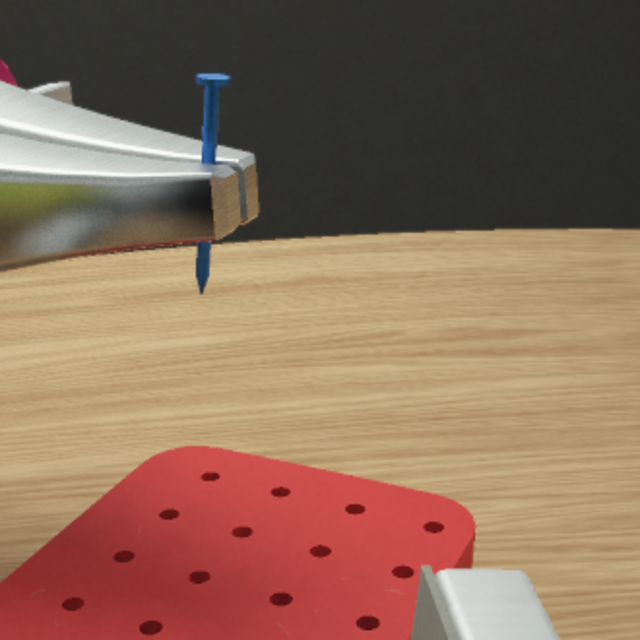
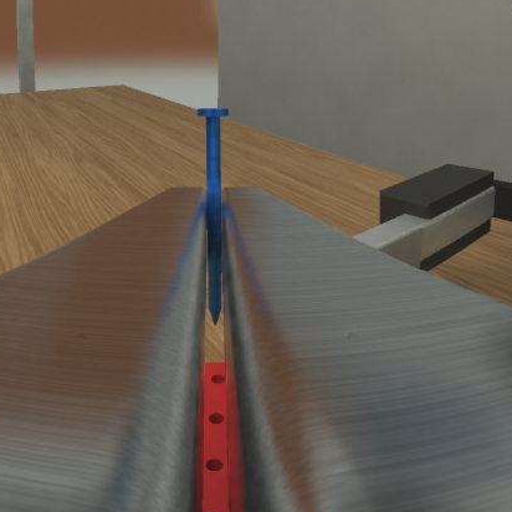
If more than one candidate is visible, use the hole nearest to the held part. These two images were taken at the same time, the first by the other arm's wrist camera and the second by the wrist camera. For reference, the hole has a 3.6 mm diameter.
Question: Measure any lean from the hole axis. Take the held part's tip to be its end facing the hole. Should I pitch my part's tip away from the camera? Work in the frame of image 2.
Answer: Yes.

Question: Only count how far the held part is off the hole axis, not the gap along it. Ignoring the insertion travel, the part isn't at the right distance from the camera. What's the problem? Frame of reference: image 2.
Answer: It's too close to the camera.

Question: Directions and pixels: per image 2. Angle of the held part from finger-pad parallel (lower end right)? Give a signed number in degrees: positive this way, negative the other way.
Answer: 1
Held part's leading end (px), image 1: [201, 294]
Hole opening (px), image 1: [242, 532]
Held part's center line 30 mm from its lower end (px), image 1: [211, 105]
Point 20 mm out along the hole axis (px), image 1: [235, 428]
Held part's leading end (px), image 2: [215, 324]
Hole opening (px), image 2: [214, 465]
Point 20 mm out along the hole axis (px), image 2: [214, 404]
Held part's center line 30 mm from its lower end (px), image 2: [213, 138]
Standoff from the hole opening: 42.7 mm
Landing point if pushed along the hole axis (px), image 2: [214, 479]
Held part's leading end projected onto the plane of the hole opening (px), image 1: [220, 527]

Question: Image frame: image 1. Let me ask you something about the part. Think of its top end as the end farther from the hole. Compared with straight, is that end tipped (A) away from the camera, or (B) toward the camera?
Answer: B

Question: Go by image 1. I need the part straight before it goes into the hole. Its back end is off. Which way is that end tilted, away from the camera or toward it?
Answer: Toward the camera.
